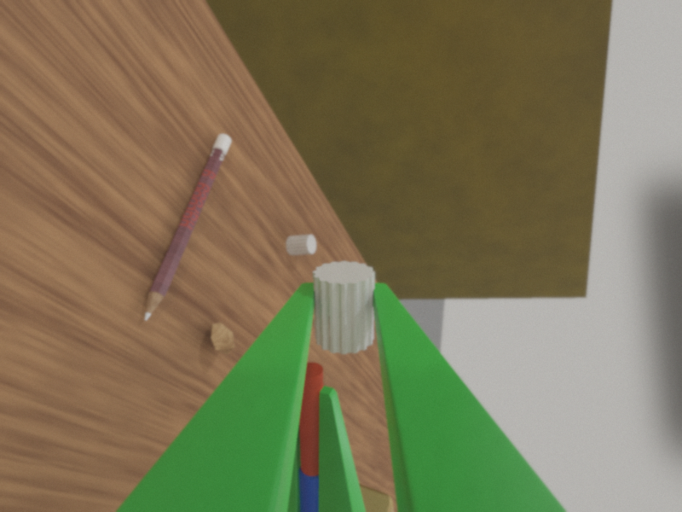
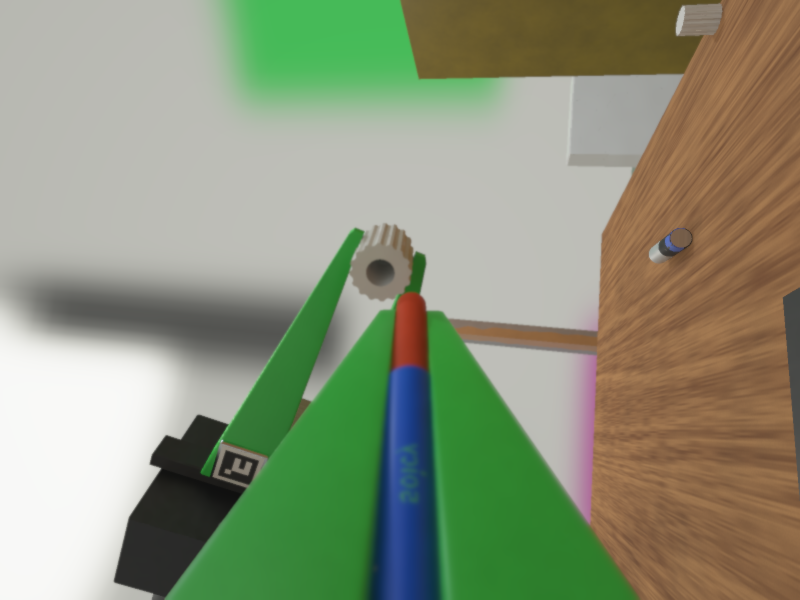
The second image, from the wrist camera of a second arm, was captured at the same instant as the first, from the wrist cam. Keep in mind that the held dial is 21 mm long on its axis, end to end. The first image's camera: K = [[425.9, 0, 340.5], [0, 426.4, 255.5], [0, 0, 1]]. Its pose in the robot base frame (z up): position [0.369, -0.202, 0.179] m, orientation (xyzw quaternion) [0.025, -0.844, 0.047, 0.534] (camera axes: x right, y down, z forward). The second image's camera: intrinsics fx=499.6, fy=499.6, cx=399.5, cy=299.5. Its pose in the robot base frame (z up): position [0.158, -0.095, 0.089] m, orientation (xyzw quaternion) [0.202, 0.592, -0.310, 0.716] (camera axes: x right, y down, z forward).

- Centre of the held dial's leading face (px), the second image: (380, 272)
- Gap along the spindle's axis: 9.7 mm
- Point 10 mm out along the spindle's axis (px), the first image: (309, 340)
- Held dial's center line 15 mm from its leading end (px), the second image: (384, 255)
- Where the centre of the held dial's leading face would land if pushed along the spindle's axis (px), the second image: (377, 285)
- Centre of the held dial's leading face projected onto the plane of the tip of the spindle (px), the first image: (344, 365)
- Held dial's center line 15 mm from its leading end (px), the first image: (344, 291)
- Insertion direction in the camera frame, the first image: [0.00, 0.94, 0.35]
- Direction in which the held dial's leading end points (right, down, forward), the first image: [0.01, 0.94, 0.33]
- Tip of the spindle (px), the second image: (411, 305)
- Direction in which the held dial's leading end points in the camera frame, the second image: [-0.05, 0.40, -0.92]
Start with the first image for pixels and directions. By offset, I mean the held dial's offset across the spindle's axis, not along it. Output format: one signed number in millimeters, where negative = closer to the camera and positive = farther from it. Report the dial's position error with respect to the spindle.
1.5
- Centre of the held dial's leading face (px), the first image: (344, 338)
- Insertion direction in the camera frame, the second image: [-0.03, 0.39, -0.92]
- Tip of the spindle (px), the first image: (310, 369)
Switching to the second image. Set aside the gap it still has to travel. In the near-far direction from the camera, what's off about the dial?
It's too near the camera.
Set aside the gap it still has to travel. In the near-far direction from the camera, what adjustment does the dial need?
Move it farther from the camera.
